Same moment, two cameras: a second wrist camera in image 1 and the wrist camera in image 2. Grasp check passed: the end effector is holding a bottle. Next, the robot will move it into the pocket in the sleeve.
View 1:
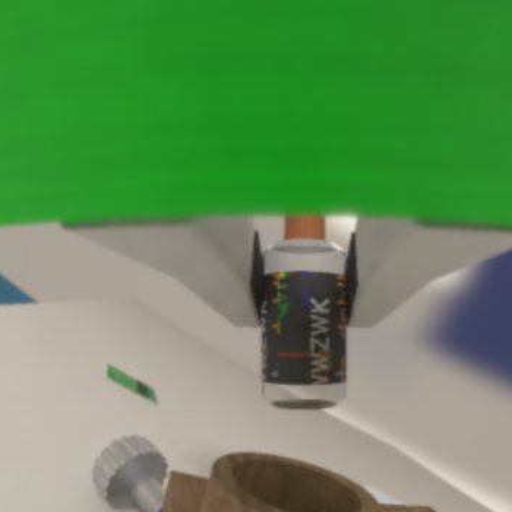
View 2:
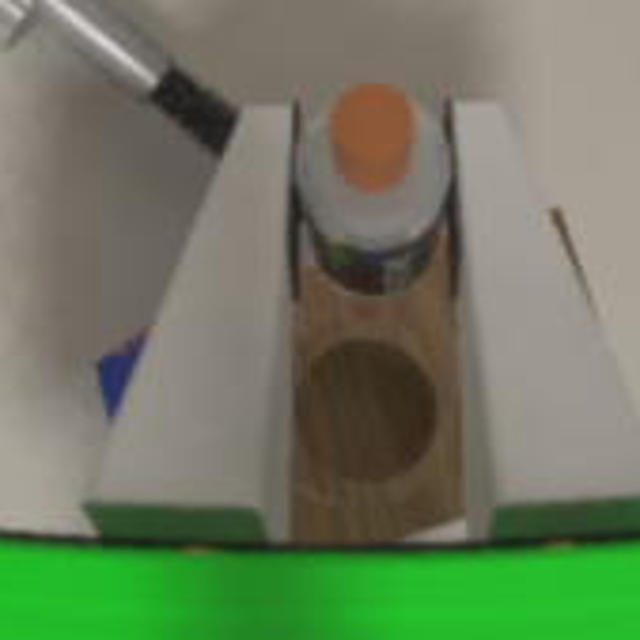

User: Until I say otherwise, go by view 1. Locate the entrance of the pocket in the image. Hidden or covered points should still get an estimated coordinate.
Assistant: (297, 486)
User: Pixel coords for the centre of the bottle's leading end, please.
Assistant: (304, 404)
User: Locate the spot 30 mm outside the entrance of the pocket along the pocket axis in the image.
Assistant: (343, 335)
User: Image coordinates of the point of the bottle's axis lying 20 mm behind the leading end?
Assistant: (303, 323)
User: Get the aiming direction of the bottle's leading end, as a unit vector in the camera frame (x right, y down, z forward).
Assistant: [0.00, 0.99, -0.11]
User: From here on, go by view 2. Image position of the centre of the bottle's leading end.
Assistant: (374, 243)
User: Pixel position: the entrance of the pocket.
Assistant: (368, 410)
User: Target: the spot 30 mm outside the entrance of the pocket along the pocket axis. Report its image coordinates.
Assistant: (425, 386)
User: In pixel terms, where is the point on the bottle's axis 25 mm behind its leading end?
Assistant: (373, 192)
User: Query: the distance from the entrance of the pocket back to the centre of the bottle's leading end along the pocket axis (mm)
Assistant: 11.2
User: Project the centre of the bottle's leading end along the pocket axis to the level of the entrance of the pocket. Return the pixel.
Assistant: (356, 259)
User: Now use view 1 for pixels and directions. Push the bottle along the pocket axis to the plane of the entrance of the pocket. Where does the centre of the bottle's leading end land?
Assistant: (291, 445)
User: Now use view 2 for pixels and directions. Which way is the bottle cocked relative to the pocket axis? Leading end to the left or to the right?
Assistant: right
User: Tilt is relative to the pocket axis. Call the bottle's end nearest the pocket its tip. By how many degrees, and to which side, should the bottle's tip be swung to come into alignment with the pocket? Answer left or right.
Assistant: 16 degrees, left
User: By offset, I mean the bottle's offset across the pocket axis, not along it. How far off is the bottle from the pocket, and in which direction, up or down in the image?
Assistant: 26.7 mm up
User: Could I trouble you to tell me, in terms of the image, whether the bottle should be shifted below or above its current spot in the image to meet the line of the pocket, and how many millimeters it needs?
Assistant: Below, 26.7 mm
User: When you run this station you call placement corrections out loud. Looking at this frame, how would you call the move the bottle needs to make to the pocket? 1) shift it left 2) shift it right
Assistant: 2
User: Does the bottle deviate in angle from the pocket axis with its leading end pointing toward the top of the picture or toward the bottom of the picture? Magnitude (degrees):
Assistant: 1° down
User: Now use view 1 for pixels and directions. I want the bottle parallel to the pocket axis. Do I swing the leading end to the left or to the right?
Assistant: left
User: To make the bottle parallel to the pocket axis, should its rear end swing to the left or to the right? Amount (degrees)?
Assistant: 16° right
